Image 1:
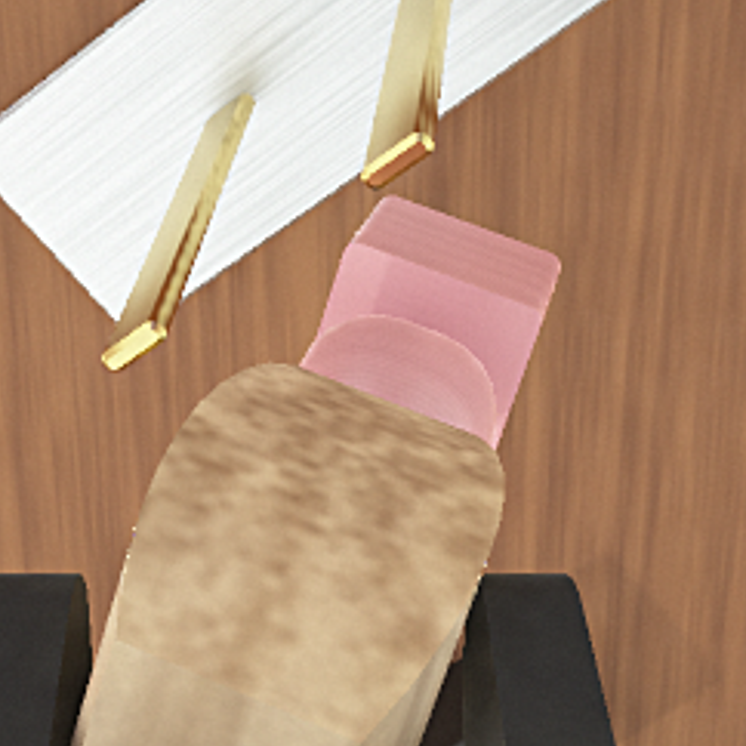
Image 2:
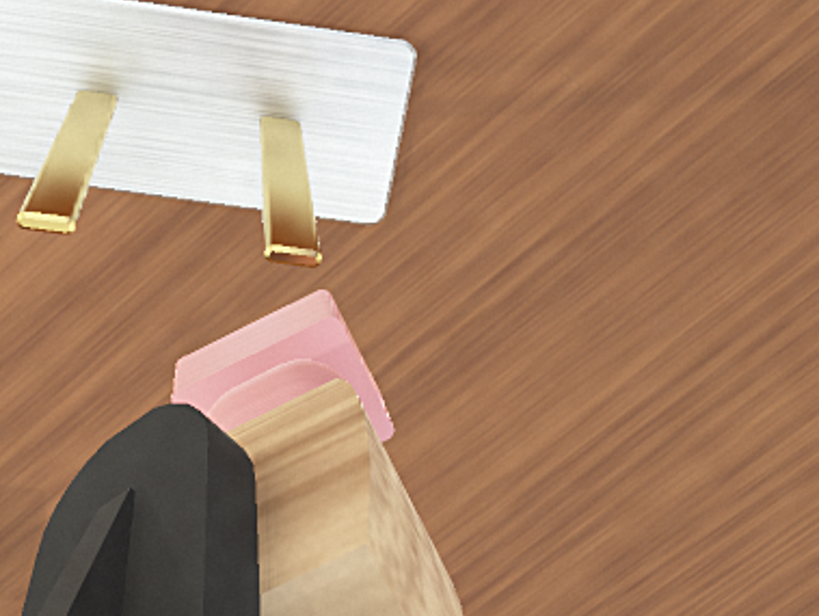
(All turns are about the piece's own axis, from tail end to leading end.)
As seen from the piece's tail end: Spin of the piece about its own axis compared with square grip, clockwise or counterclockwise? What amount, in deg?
17° clockwise
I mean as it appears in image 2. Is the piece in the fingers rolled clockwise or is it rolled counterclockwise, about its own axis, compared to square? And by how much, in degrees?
17° clockwise
